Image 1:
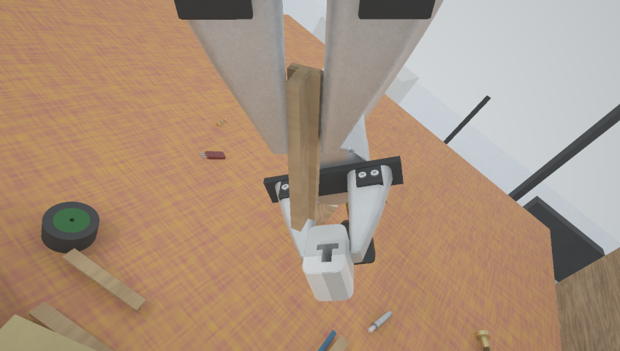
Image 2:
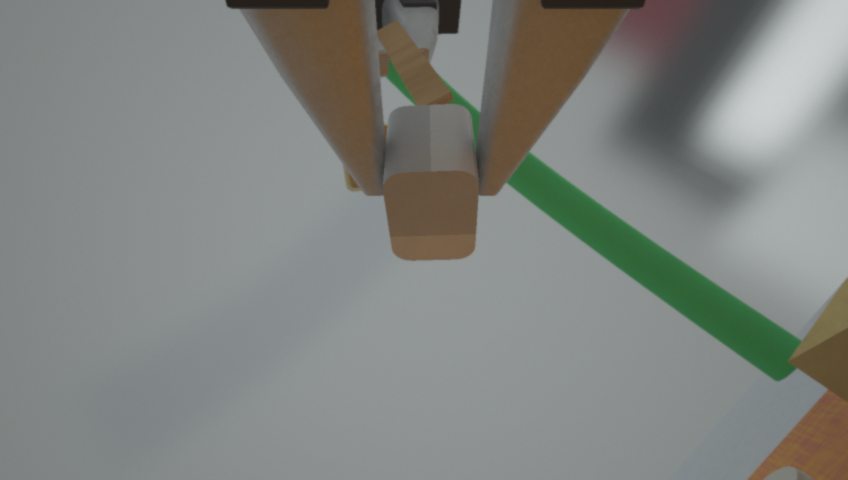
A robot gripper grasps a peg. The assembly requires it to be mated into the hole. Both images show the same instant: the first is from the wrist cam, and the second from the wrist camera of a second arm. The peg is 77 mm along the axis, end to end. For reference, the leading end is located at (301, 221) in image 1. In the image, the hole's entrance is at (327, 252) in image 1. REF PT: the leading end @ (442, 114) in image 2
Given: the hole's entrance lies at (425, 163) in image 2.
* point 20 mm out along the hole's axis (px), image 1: (318, 227)
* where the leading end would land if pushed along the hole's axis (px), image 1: (316, 259)
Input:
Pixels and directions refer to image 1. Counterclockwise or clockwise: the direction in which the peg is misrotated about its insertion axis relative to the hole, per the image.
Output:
clockwise
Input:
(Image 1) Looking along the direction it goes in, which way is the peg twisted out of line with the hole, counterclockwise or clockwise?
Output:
It's twisted 19° clockwise out of line.
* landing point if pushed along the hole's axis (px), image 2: (444, 173)
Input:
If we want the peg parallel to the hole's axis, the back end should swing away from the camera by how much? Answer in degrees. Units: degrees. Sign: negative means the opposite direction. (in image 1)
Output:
13
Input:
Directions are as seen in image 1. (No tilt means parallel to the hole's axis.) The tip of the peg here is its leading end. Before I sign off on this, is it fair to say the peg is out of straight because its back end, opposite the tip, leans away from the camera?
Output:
No
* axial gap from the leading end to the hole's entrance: 29.2 mm
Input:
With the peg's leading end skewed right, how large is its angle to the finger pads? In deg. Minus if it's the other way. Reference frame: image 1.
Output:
0
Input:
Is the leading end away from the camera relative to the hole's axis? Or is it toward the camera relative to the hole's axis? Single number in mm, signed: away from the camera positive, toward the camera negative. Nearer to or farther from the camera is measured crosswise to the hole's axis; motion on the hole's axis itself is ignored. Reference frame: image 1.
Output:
-1.9
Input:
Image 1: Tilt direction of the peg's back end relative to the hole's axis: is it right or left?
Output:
right
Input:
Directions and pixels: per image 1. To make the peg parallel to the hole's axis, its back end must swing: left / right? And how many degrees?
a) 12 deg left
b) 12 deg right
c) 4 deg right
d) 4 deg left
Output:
a
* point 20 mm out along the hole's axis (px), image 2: (425, 121)
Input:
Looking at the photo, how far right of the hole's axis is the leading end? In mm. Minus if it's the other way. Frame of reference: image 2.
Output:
5.5
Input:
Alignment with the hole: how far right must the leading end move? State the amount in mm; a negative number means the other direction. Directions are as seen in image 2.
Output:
-5.5
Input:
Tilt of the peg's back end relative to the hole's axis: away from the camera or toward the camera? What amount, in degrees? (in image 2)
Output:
away, 8 deg
